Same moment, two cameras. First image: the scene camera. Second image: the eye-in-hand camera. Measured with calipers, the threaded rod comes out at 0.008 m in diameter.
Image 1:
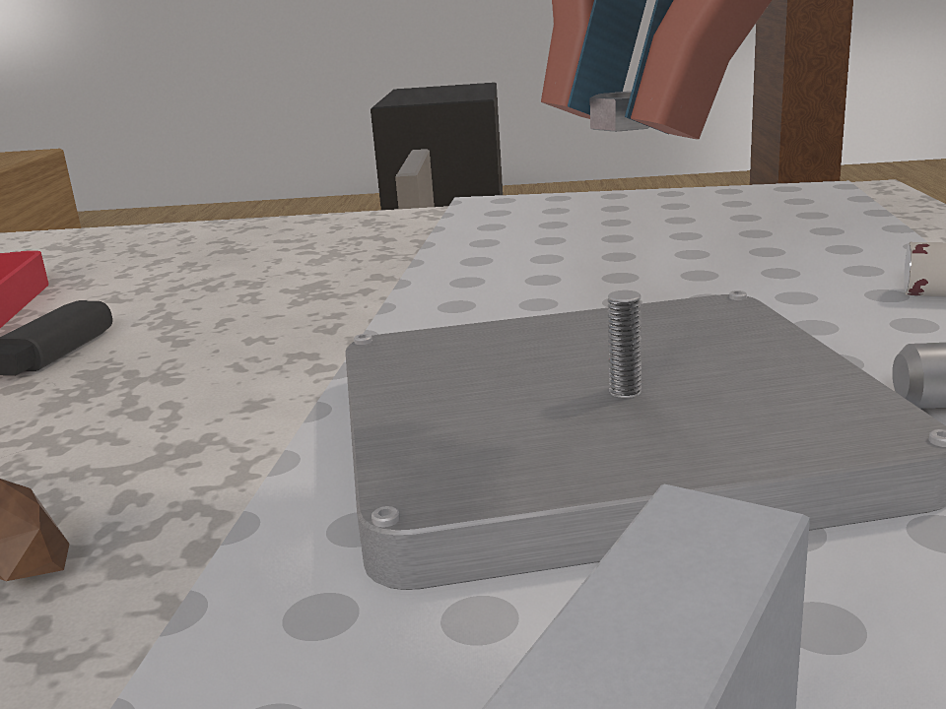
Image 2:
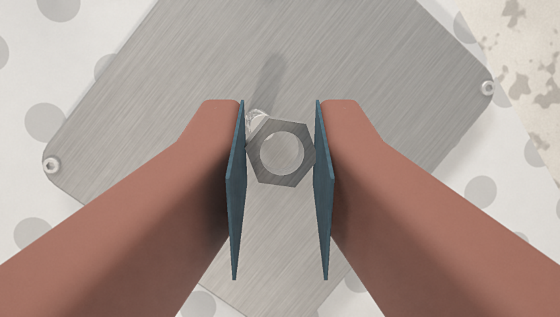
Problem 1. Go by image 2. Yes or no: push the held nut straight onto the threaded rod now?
Yes. It's lined up and straight, so push it straight on.

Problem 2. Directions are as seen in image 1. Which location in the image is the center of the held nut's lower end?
(623, 126)

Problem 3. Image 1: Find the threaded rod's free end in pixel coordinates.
(624, 294)

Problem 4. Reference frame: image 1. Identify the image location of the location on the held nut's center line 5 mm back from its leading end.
(622, 103)

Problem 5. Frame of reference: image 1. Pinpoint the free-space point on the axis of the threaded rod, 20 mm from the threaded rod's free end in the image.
(623, 211)

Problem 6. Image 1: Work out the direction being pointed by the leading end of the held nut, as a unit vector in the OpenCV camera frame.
[0.07, 0.93, 0.36]

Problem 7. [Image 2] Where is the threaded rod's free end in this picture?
(262, 127)

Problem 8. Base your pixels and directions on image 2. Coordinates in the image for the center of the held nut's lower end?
(278, 148)

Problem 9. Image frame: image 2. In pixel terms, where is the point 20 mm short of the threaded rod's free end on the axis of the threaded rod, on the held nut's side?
(269, 136)

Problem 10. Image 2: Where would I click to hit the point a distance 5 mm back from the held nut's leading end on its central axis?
(281, 152)

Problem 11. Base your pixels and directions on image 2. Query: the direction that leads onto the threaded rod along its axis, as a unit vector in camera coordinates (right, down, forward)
[-0.12, -0.17, 0.98]

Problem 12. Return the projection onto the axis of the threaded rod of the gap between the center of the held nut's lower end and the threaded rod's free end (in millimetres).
39 mm

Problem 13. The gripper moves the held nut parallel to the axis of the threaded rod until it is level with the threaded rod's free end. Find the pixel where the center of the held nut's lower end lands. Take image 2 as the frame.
(262, 128)

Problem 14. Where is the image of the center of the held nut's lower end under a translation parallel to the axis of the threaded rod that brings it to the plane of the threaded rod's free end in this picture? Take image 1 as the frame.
(624, 294)
